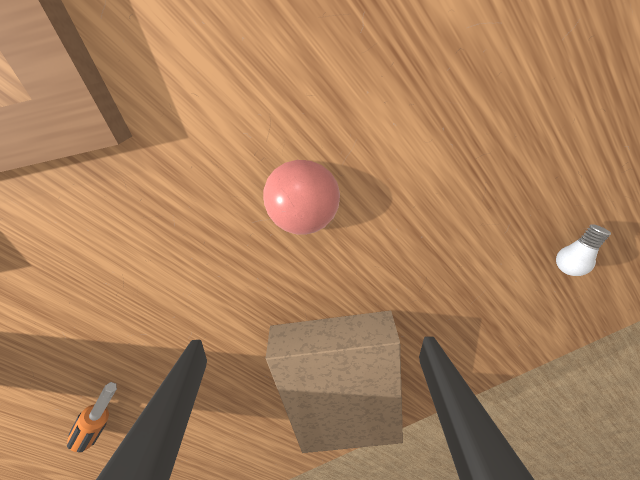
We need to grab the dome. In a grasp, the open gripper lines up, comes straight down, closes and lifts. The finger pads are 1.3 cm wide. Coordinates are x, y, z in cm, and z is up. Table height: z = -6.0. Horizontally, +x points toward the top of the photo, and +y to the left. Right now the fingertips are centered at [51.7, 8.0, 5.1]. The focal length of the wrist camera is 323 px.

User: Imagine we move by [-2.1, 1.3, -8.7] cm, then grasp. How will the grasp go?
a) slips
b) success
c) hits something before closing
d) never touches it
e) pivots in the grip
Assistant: d

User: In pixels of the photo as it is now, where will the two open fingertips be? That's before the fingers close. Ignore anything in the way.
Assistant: [230, 252] and [352, 251]

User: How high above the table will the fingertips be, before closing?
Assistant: 2.4 cm
